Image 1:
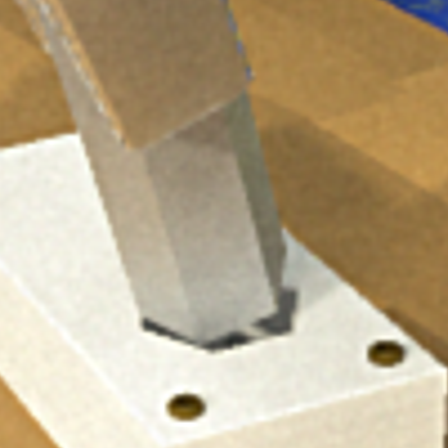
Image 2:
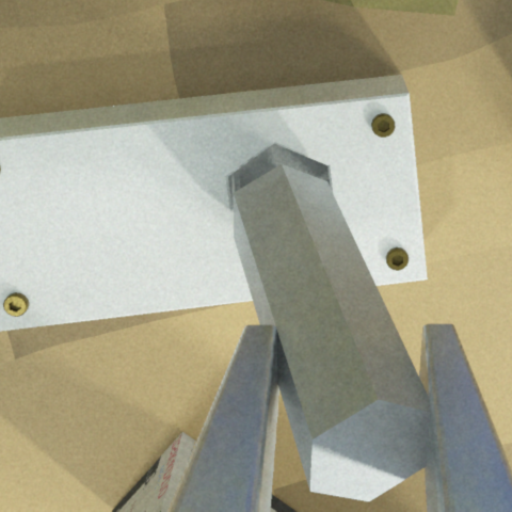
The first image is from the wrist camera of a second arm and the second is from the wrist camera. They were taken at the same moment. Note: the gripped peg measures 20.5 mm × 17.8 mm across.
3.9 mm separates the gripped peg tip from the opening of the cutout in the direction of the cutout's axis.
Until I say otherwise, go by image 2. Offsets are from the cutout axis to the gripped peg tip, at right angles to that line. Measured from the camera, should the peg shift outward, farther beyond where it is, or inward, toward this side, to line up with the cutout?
Inward

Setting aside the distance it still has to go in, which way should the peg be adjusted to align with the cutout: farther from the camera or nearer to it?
Nearer

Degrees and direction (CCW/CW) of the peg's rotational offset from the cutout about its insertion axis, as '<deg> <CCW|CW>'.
7 CW

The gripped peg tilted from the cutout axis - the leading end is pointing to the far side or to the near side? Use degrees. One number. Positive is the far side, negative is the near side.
-15

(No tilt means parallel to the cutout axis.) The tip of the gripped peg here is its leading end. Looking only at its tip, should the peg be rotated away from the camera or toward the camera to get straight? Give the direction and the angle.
Away from the camera, 15°

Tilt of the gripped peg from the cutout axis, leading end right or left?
Left
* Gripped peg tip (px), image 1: (212, 282)
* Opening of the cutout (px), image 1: (219, 308)
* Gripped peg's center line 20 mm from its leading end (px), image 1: (181, 173)
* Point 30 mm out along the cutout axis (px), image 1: (217, 89)
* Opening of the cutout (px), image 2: (281, 198)
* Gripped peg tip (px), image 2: (280, 209)
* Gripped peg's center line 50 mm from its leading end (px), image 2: (354, 403)
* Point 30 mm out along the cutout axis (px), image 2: (272, 257)
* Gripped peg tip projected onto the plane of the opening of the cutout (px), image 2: (281, 203)
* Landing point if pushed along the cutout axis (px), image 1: (213, 309)

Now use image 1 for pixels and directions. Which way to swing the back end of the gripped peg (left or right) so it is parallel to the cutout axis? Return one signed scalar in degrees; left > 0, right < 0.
-11

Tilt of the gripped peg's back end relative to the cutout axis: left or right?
Left
